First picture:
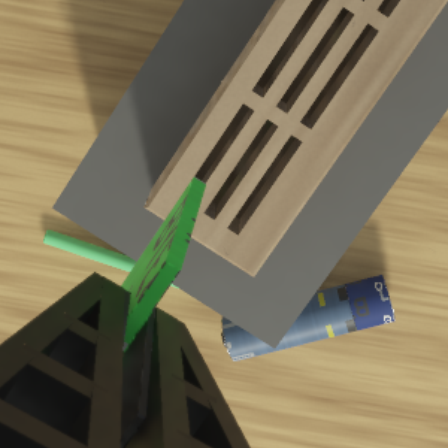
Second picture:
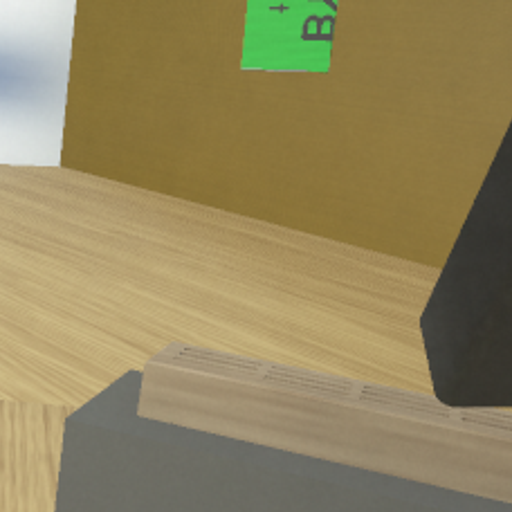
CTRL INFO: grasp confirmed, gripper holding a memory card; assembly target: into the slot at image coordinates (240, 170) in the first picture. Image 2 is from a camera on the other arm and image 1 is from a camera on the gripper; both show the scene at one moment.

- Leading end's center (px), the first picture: [156, 245]
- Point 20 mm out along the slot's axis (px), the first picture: [238, 193]
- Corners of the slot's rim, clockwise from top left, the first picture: [267, 118], [278, 126], [214, 220], [203, 213]
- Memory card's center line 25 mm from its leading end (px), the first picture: [129, 318]
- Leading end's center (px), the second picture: [284, 71]
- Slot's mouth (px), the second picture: [218, 361]
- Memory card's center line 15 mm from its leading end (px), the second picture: [291, 9]
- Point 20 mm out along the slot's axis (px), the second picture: [230, 295]
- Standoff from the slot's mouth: 80.4 mm
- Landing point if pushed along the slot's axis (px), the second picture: [230, 352]
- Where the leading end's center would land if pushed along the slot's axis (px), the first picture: [192, 134]

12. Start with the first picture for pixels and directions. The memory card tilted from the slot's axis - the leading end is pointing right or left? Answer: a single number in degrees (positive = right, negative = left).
2

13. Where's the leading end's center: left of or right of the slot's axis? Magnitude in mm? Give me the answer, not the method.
Left, 10.2 mm

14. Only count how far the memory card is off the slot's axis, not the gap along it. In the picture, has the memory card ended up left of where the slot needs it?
Yes

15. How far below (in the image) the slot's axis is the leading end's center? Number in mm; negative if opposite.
-7.7

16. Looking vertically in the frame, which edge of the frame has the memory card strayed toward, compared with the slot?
The top edge

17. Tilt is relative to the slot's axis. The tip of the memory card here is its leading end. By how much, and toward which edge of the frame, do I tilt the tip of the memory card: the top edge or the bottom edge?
4° toward the bottom edge

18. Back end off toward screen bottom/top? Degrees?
Toward screen bottom, 4°
